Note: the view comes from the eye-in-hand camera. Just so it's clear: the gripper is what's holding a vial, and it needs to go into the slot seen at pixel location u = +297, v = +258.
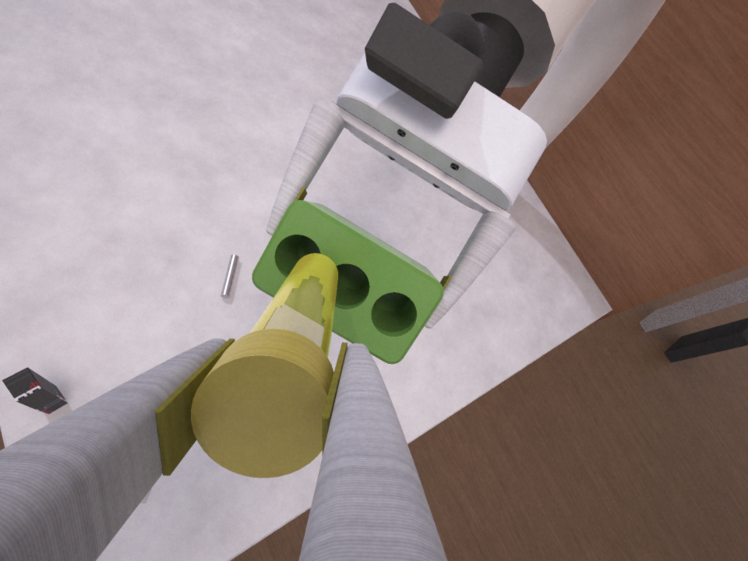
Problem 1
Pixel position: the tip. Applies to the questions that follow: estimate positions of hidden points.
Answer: [316, 274]

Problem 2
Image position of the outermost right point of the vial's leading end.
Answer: [336, 274]

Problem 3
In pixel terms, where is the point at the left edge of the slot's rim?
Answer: [274, 257]

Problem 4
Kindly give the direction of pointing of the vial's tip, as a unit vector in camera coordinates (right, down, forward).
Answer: [-0.06, -0.25, 0.97]

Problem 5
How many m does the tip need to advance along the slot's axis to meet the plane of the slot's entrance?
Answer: Hard to tell when looking along the axis: about 0.0000 to 0.0150 m. A side view would help.

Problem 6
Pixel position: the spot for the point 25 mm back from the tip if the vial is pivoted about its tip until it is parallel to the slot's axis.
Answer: [306, 283]

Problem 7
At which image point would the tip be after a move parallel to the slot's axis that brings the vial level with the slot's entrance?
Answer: [318, 272]

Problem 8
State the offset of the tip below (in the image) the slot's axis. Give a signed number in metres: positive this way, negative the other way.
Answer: 0.0079

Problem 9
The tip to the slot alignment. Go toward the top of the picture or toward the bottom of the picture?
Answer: Up

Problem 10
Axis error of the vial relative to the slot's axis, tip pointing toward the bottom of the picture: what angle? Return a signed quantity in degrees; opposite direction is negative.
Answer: -4
